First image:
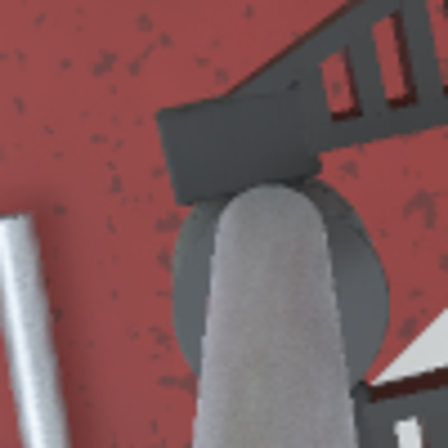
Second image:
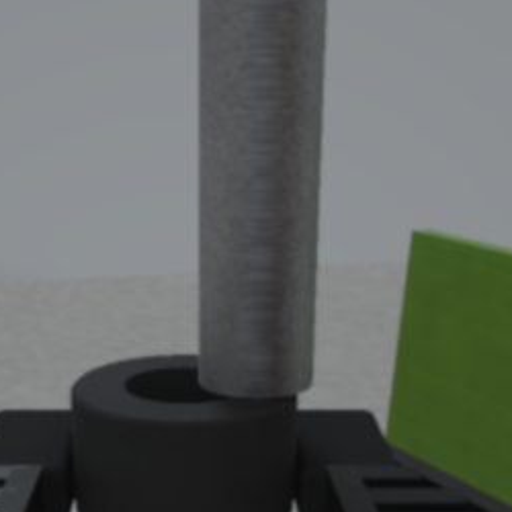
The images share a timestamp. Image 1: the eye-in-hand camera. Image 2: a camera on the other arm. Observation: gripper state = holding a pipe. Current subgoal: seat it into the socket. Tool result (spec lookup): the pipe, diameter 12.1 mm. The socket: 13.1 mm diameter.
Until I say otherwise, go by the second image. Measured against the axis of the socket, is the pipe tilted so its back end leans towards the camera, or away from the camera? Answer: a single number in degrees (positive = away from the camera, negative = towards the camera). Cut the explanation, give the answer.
2
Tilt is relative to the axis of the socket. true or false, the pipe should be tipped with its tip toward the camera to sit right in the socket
false
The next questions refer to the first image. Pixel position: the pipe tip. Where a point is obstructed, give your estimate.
x=271, y=241
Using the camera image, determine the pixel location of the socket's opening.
x=281, y=308
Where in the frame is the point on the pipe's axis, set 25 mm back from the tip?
x=272, y=290
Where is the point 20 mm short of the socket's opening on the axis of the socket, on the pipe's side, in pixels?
x=290, y=349
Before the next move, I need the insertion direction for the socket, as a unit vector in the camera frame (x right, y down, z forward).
[-0.06, -0.35, 0.93]
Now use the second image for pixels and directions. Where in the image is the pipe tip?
x=255, y=382
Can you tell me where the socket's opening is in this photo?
x=184, y=384
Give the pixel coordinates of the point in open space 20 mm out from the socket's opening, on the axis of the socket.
x=184, y=193
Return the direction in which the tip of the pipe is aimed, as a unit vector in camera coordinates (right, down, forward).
[0.01, 0.95, 0.31]
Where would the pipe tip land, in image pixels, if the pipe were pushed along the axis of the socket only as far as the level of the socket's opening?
x=255, y=385
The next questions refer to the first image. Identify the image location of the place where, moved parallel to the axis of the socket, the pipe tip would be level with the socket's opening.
x=271, y=240
